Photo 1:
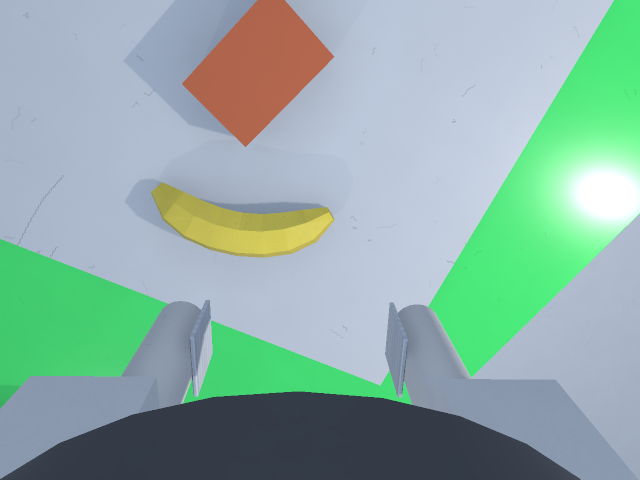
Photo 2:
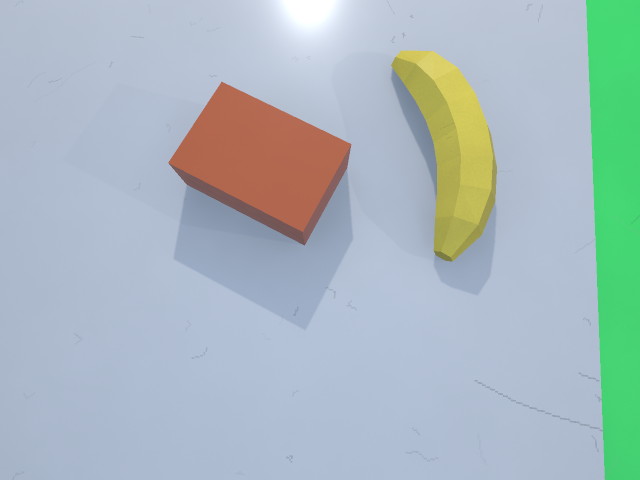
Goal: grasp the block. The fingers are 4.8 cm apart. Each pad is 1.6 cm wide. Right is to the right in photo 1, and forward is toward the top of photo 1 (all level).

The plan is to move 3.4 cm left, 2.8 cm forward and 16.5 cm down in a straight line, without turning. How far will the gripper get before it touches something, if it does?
All the way
